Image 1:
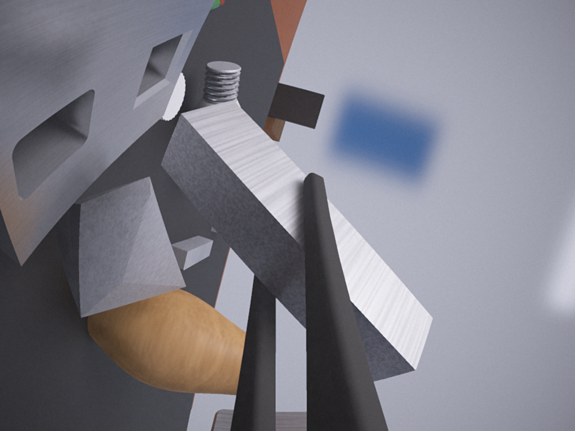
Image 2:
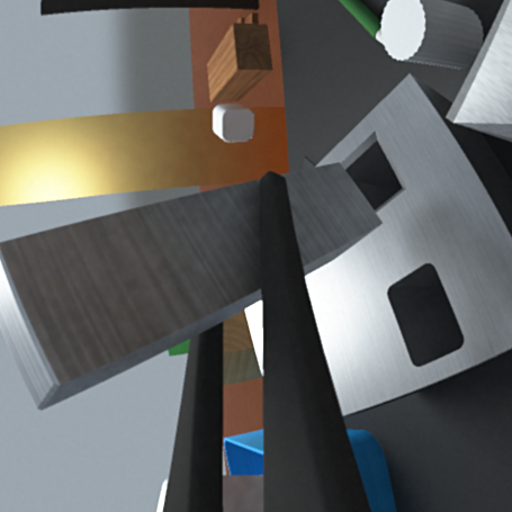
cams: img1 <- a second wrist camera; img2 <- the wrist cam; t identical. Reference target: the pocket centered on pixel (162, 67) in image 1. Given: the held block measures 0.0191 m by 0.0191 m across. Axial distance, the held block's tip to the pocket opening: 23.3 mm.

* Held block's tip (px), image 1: [195, 130]
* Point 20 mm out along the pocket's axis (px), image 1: [212, 98]
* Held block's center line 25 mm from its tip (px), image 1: [254, 196]
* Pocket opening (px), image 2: [365, 180]
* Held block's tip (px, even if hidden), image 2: [337, 212]
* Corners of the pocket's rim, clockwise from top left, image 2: [335, 174], [373, 138], [399, 186], [355, 222]
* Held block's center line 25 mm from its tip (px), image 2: [280, 235]
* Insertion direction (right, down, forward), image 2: [0.82, 0.10, 0.56]
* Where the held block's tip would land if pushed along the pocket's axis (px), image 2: [388, 222]
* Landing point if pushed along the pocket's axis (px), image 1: [130, 90]
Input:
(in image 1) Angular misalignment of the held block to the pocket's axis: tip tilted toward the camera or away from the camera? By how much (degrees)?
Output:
Away, 18°
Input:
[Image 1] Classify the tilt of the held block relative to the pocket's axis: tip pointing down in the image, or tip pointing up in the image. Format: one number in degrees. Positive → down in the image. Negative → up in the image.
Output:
-13
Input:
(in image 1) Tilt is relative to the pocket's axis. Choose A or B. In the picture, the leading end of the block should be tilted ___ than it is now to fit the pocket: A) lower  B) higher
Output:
A
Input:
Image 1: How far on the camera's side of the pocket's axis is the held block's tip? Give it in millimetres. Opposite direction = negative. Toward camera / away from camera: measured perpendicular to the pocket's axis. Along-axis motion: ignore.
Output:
13
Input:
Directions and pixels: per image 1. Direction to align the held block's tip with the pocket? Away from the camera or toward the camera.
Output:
Away
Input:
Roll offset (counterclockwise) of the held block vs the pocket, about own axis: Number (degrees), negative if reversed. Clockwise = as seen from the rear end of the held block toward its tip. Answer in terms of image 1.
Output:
0
